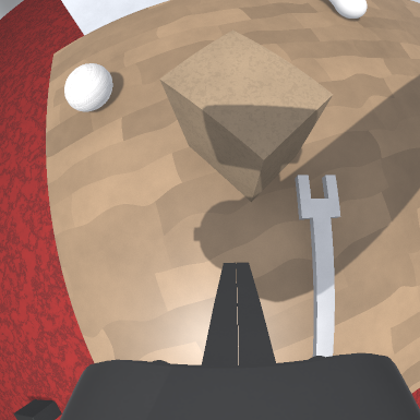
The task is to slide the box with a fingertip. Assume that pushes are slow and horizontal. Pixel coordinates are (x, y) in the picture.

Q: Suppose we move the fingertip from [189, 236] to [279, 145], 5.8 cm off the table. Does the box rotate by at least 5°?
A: Yes
